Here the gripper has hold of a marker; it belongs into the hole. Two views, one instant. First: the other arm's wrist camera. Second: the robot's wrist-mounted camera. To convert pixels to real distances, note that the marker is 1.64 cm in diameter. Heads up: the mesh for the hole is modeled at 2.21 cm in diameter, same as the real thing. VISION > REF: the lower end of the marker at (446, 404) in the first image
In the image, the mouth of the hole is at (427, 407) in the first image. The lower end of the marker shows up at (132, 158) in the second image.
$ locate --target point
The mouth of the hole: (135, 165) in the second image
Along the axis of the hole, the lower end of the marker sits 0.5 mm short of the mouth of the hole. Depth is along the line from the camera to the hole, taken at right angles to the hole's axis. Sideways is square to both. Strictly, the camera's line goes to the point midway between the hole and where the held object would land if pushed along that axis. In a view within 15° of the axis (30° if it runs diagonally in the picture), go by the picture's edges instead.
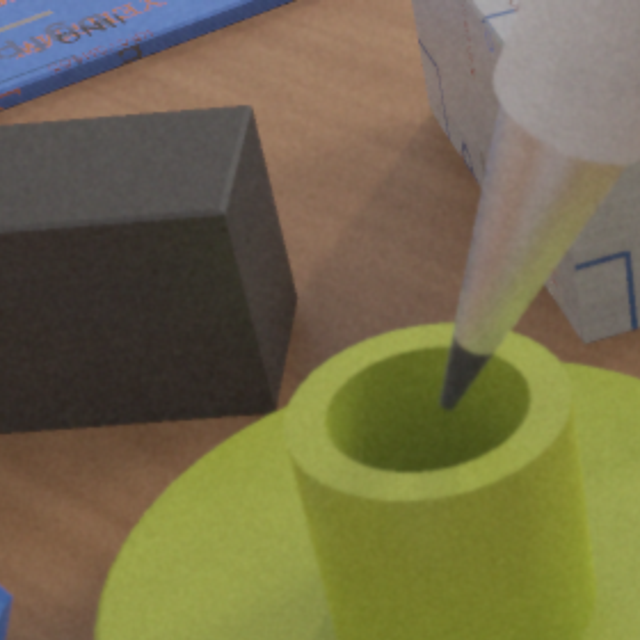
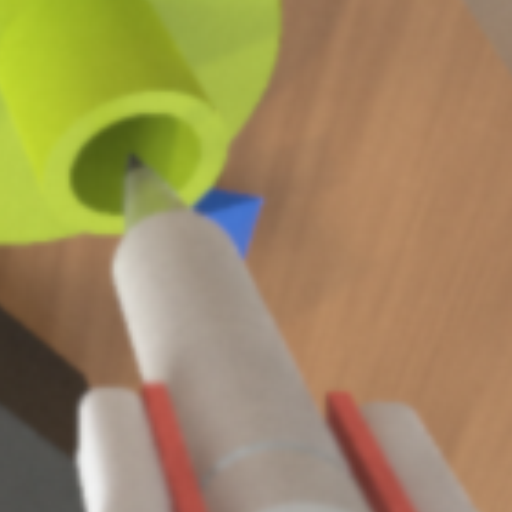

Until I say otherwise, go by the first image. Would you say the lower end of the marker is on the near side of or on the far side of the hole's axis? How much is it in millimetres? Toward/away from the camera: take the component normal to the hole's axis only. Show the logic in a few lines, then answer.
The first image: leading end at (446, 404), hole at (427, 407)
The second image: leading end at (132, 158), hole at (135, 165)
Let g be the gap along the axis, d the offset away from the first image's camera, and s the offset to the right in the first image
s ≈ 2.0 mm
In the first image it looks -0.1 mm out along the axis: 0.81 g + 0.59 d = -0.1
In the second image it looks 0.0 mm across the axis (right is positive): -0.92 d - 0.38 s = 0.0
Solving: g = 0.5 mm, d = -0.8 mm
Final answer: near side, 0.8 mm
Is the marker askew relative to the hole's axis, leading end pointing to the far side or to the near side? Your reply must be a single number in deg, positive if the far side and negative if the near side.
9
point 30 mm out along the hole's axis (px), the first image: (380, 157)
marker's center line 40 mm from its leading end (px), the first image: (580, 98)
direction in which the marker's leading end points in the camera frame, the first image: [-0.37, 0.63, 0.68]
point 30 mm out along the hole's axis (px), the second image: (211, 316)
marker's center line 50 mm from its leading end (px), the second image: (192, 310)
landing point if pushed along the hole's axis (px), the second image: (131, 156)
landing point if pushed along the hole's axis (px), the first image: (447, 408)
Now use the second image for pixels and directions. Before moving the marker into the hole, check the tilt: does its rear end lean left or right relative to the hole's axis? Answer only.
left
